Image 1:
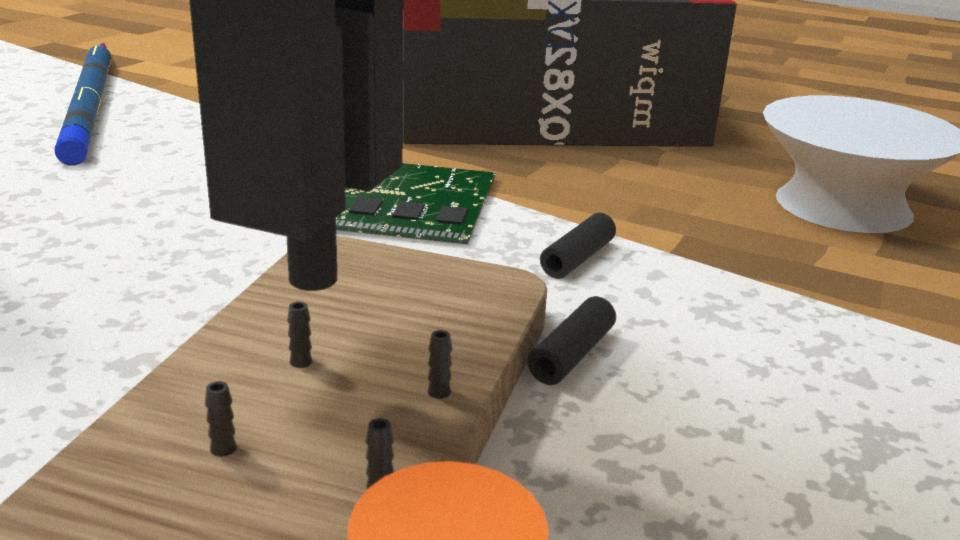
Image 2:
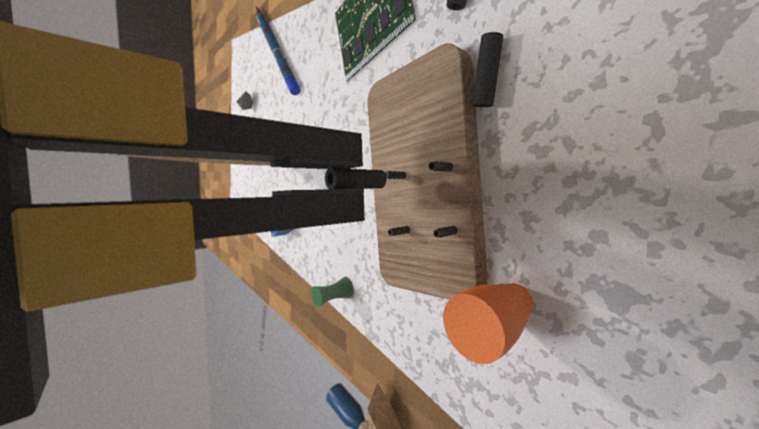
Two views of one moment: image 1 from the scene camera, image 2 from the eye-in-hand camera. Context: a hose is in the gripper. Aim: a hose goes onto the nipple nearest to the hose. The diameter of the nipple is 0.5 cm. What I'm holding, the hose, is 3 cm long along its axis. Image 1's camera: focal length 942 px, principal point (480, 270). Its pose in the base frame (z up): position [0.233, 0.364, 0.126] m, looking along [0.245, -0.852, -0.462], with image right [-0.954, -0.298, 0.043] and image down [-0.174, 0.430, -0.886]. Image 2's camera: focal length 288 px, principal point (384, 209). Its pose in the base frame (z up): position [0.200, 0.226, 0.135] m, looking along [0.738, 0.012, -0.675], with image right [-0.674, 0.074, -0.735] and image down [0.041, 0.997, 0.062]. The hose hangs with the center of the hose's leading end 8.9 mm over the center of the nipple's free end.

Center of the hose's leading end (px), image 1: (313, 280)
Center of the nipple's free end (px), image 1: (298, 306)
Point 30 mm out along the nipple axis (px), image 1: (291, 174)
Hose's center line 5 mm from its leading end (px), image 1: (312, 258)
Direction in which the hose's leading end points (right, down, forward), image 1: [-0.04, 0.89, 0.46]
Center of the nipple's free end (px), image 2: (385, 174)
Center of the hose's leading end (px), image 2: (380, 179)
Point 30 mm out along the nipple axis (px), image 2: (340, 173)
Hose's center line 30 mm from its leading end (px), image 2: (331, 178)
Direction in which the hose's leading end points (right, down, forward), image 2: [0.73, -0.06, 0.68]
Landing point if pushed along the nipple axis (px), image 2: (393, 179)
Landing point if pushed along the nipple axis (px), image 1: (315, 317)
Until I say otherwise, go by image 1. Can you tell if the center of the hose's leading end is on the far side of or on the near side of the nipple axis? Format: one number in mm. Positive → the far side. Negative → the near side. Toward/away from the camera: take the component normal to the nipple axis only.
-5.4
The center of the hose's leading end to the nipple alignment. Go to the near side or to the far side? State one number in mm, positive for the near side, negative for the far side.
-5.4
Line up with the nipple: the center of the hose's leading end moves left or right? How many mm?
Left, 3.4 mm
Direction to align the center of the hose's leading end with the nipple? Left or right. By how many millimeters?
Left, 3.4 mm
